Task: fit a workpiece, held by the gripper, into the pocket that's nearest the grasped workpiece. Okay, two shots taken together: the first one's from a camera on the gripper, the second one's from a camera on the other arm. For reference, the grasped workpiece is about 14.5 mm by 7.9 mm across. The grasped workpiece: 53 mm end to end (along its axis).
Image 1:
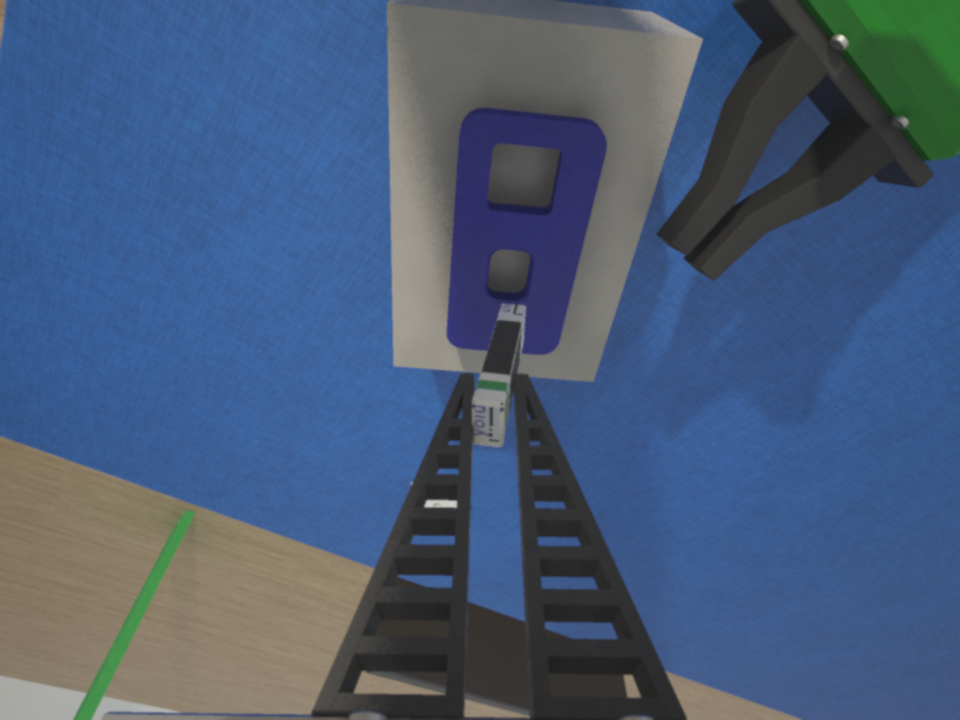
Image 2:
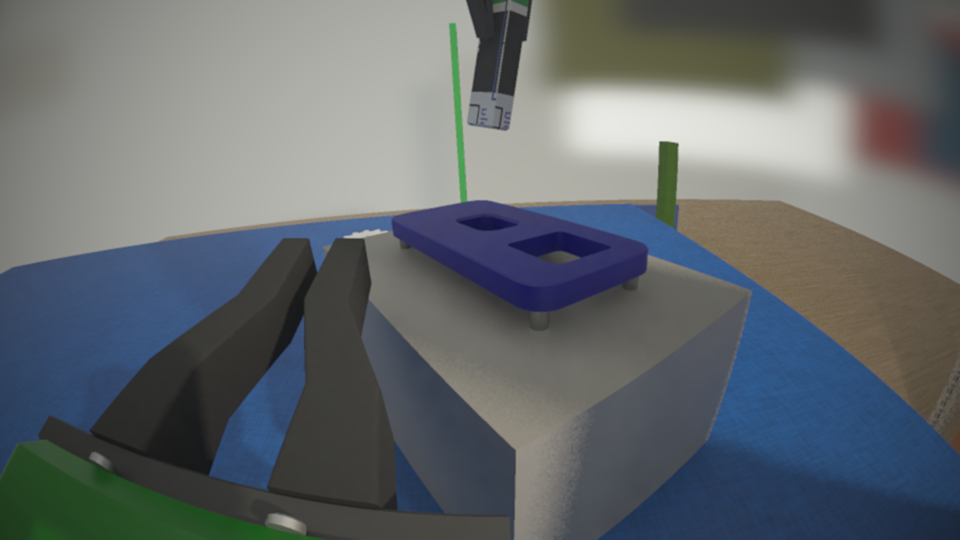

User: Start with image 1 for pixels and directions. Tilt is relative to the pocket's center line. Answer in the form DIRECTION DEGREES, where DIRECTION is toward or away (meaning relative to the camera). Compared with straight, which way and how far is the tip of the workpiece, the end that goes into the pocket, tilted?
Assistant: away 7
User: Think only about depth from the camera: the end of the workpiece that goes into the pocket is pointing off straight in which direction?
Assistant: Away from the camera
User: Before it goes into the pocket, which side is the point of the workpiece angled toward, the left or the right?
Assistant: It's angled toward the right.
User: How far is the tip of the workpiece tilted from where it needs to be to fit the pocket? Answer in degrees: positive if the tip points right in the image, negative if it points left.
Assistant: +9°
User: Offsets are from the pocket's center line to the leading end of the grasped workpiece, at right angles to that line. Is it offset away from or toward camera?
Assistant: Toward
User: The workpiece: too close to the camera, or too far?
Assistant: Too close
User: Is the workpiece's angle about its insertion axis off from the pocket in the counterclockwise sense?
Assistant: Yes.
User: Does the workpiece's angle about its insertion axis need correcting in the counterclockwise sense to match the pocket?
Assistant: No.
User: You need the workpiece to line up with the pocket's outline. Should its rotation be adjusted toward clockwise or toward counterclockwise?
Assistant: It should be adjusted toward clockwise.
